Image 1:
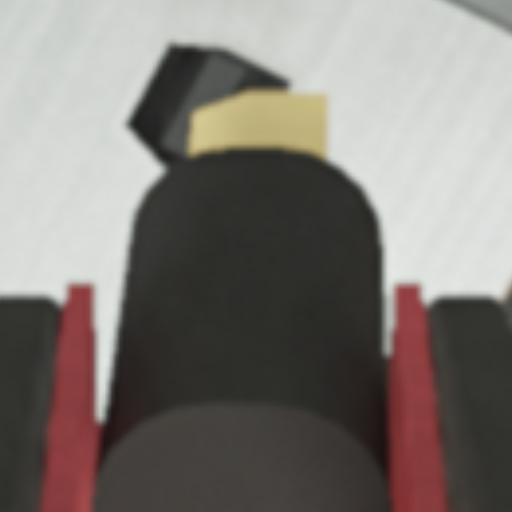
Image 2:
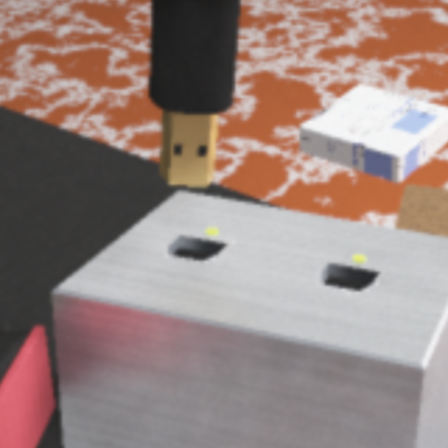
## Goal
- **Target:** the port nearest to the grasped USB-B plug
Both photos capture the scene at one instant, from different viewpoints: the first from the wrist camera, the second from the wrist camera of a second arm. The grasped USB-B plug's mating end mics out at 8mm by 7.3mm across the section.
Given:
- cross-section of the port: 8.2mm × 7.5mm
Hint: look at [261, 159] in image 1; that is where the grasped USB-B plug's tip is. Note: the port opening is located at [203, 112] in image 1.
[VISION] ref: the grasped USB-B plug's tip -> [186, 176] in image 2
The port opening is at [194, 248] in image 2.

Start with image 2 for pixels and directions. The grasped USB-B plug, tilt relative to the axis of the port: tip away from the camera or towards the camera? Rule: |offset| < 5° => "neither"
neither
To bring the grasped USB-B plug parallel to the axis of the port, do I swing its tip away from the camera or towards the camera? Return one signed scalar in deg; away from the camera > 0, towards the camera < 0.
-1
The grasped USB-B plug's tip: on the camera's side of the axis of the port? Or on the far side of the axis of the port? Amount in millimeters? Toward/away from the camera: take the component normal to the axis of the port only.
3.3 mm to the far side
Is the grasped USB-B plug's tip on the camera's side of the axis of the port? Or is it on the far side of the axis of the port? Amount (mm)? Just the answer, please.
3.3 mm to the far side
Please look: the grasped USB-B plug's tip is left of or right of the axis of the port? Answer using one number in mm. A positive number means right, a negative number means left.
-1.1
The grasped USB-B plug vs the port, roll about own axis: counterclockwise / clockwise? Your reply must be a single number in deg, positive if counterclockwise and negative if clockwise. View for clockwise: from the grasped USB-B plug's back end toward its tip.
+28
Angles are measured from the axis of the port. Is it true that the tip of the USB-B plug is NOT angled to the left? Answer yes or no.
no
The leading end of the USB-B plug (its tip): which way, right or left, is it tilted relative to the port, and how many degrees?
Left, 3°
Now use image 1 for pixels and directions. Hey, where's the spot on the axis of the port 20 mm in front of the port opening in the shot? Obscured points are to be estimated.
[198, 237]
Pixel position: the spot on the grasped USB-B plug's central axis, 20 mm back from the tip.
[252, 320]
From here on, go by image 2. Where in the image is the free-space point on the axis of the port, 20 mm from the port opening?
[194, 124]
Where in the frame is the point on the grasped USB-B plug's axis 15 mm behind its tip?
[192, 81]
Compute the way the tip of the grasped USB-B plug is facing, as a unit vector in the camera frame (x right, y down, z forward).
[-0.12, 0.88, 0.46]
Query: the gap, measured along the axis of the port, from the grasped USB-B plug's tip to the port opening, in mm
10.6
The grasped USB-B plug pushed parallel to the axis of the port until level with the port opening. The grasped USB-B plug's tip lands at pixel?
[187, 240]
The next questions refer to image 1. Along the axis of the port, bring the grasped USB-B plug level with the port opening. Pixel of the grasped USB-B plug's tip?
[260, 96]
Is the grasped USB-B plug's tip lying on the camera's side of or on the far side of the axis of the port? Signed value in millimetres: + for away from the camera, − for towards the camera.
-1.0
